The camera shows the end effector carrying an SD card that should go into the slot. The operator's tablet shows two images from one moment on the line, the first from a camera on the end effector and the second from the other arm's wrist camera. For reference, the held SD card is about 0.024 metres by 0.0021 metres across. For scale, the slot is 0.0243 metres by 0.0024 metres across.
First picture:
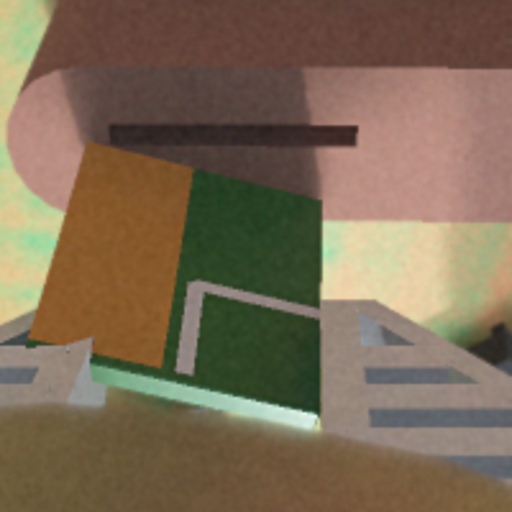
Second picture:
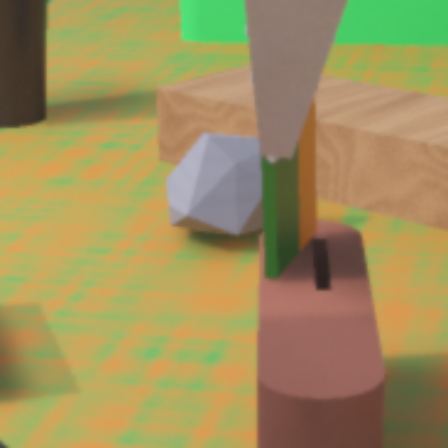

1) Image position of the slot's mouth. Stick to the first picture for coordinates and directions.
(233, 135)

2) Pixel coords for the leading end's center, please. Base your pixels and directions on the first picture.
(203, 178)

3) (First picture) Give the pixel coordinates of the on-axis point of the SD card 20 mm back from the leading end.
(186, 299)

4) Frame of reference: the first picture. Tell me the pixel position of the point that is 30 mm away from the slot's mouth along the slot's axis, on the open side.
(210, 318)

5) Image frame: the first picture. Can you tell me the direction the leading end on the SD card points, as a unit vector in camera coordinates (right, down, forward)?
[0.01, -0.59, 0.80]

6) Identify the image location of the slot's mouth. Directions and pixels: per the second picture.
(321, 263)

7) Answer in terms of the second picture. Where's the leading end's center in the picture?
(291, 254)

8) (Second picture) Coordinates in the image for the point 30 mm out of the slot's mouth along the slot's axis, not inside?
(323, 71)

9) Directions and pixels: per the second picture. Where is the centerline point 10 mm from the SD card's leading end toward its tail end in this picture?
(290, 193)

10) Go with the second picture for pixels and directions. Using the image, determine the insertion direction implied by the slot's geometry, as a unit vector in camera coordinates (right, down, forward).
[0.00, 0.88, 0.47]

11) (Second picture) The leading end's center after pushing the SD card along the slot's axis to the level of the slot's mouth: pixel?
(291, 257)

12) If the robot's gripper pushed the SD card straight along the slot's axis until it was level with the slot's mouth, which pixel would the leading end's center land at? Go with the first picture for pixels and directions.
(204, 176)

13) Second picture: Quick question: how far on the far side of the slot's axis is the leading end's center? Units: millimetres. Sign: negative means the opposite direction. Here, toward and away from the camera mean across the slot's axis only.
2.9

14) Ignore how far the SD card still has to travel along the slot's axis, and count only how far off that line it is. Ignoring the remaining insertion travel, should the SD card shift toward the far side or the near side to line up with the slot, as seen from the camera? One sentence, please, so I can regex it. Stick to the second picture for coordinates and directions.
It should shift toward the near side.

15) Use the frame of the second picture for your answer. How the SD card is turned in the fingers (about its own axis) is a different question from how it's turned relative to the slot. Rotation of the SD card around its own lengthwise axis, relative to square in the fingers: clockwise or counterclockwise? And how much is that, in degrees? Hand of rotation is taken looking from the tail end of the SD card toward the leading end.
clockwise, 16 degrees

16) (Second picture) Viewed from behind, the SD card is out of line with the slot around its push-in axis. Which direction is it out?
Clockwise

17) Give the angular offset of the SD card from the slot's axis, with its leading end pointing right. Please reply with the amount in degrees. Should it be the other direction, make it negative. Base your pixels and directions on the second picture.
1
